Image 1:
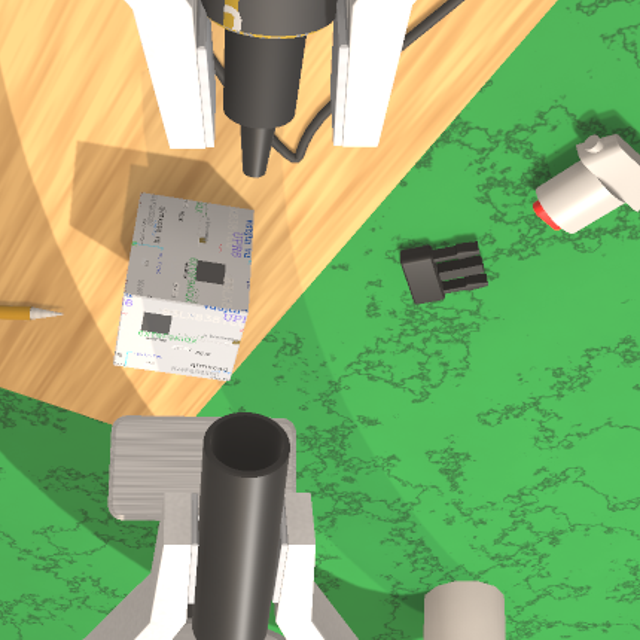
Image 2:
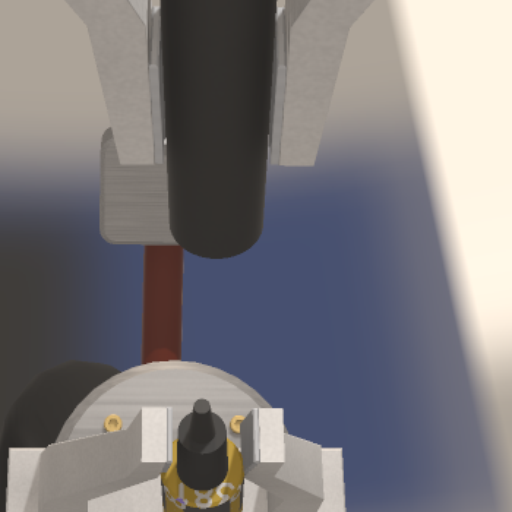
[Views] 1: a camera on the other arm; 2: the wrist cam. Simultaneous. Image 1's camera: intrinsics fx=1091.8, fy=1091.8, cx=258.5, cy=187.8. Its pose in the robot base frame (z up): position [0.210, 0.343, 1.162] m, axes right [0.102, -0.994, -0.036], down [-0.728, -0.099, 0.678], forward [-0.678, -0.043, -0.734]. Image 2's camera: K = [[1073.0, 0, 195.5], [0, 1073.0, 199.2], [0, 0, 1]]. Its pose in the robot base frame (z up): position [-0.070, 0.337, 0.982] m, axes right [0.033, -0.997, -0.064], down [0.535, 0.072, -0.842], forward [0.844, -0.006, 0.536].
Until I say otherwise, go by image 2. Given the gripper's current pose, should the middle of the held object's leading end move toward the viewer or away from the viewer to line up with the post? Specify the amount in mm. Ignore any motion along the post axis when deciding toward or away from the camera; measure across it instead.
0.8 mm toward
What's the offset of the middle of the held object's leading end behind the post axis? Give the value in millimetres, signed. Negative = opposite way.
+0.8
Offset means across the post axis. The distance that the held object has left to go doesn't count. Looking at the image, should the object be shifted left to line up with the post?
Yes
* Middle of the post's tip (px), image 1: (254, 171)
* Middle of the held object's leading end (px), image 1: (246, 442)
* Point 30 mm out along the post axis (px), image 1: (240, 341)
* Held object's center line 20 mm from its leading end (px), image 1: (239, 525)
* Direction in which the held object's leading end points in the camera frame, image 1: [0.07, -0.83, -0.56]
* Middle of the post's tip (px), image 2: (201, 406)
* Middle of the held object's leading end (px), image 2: (216, 223)
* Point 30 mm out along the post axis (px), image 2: (201, 309)
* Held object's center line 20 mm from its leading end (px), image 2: (217, 125)
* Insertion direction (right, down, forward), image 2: [0.01, 0.66, 0.75]
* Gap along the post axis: 50.4 mm
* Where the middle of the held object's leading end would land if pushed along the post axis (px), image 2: (214, 402)
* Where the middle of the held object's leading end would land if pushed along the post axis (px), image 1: (272, 175)
